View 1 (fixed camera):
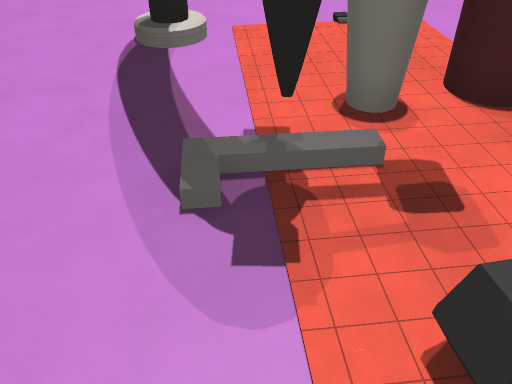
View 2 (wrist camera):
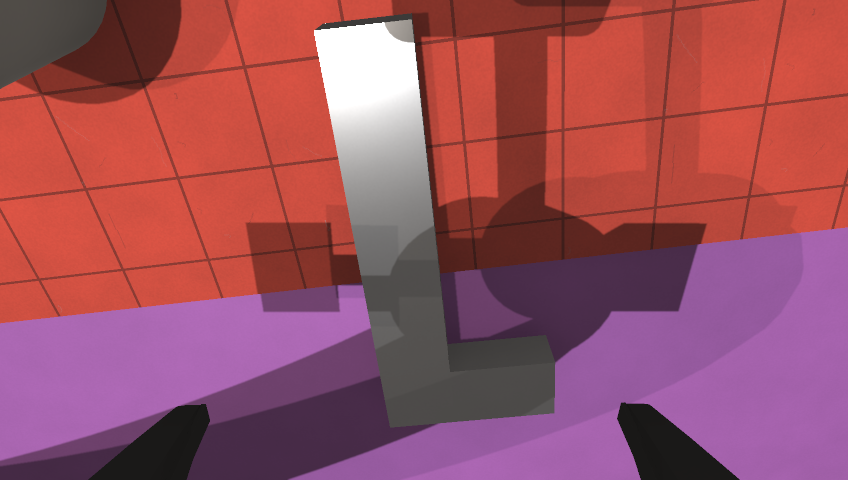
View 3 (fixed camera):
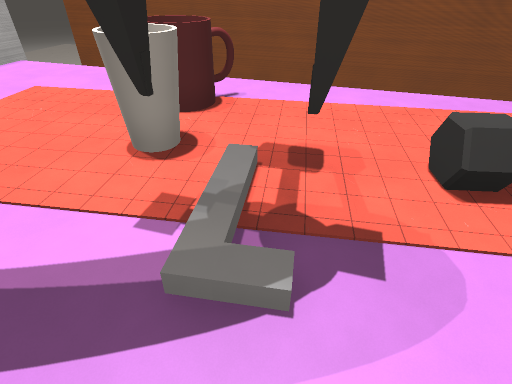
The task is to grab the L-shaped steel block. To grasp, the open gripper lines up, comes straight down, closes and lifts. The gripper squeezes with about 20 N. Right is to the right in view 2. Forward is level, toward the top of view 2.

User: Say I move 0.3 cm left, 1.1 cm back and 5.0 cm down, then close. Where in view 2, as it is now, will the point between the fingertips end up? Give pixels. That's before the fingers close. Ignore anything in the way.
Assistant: [405, 315]

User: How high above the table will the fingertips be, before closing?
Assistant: 2.6 cm

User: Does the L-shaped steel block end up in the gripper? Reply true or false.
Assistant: false

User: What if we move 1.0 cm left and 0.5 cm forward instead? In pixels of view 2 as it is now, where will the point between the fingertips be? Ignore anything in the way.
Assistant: [369, 396]

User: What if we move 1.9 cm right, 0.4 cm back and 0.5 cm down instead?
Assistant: [493, 406]

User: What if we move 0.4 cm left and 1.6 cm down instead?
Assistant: [398, 361]
